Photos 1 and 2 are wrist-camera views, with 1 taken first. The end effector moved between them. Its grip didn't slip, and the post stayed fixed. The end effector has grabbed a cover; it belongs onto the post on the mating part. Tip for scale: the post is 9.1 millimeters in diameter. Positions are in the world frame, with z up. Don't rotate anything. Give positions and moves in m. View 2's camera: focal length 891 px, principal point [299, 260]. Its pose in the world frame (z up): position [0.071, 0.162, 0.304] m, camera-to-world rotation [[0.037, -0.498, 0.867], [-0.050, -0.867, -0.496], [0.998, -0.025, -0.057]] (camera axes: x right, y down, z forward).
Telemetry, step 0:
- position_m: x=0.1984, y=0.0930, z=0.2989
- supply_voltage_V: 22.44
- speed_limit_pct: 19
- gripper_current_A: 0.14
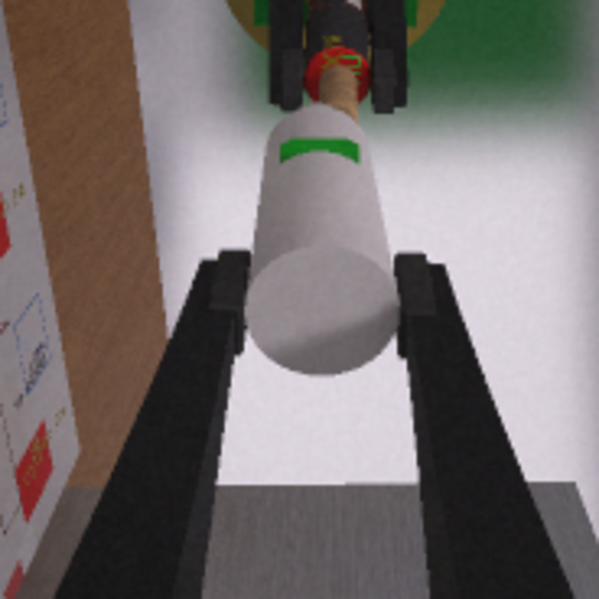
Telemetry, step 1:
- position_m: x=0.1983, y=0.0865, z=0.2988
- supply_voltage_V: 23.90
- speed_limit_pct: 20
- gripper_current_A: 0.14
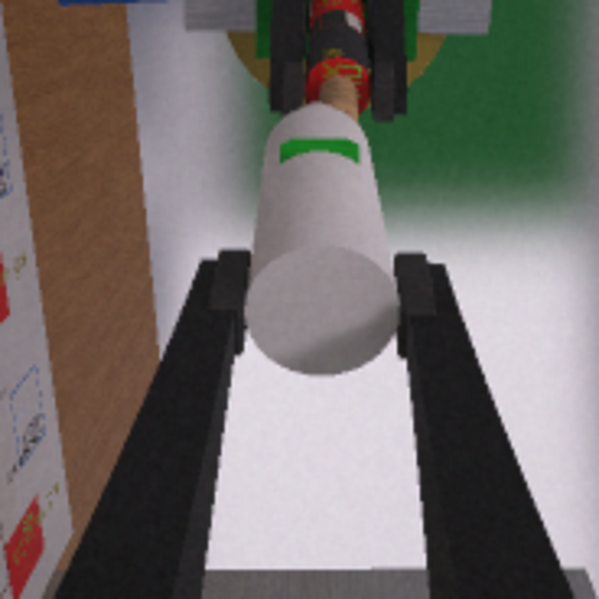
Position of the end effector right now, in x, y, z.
x=0.1983, y=0.0865, z=0.2988

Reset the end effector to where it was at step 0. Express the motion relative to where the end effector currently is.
x=0.0001, y=0.0065, z=0.0001

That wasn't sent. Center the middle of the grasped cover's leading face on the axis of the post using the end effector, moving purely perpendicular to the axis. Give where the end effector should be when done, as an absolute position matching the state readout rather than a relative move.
x=0.1983, y=0.0864, z=0.3038
